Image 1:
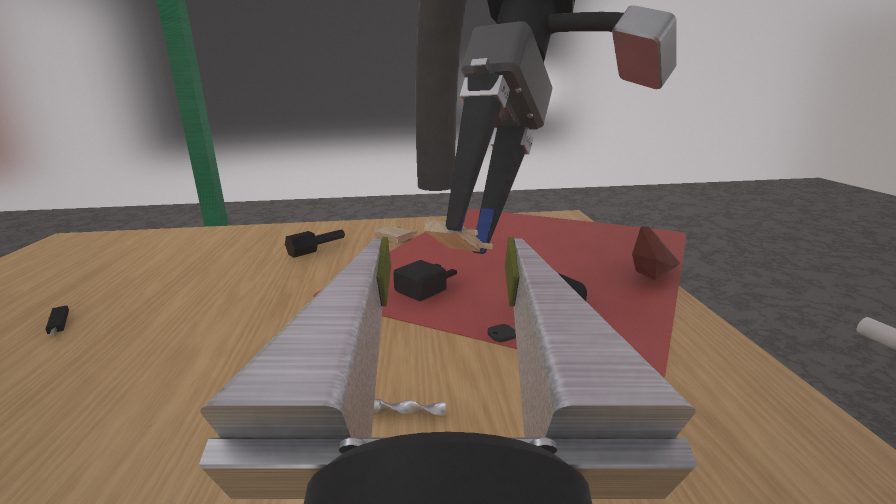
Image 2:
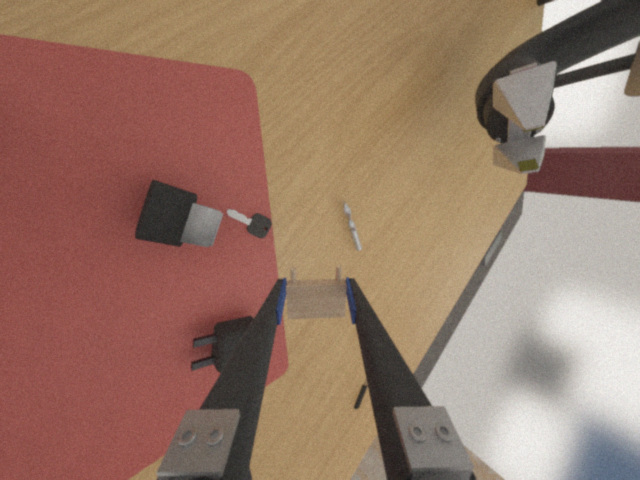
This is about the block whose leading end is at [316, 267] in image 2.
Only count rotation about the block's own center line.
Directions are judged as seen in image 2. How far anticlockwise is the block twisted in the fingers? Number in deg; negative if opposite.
2

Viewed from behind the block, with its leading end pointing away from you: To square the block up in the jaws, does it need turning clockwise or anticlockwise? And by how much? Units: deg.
2° anticlockwise

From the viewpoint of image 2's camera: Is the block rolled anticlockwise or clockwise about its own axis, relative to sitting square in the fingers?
anticlockwise

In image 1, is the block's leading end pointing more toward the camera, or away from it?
toward
